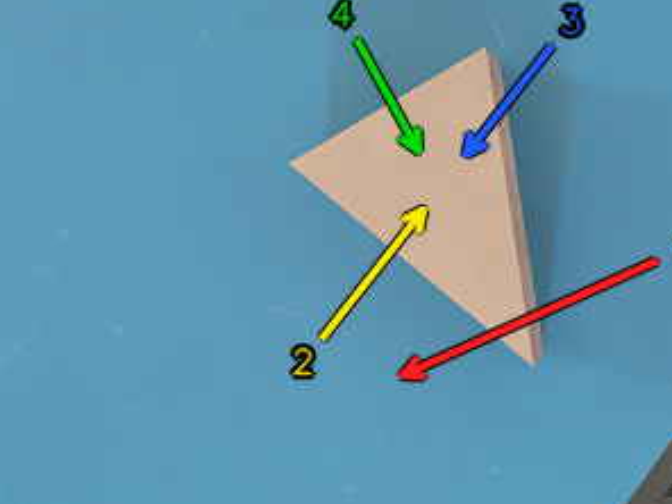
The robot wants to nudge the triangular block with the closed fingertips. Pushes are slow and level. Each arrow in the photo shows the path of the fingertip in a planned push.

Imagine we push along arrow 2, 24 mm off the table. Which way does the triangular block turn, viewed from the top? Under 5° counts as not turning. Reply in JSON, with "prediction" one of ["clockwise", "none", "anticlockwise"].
{"prediction": "none"}
